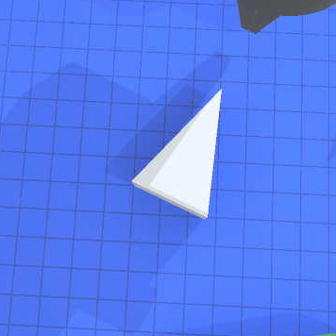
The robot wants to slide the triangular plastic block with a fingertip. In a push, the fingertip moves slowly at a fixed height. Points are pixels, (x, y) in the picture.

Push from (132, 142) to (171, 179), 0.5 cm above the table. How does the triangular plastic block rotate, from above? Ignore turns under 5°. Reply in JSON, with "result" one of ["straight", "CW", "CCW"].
{"result": "CCW"}
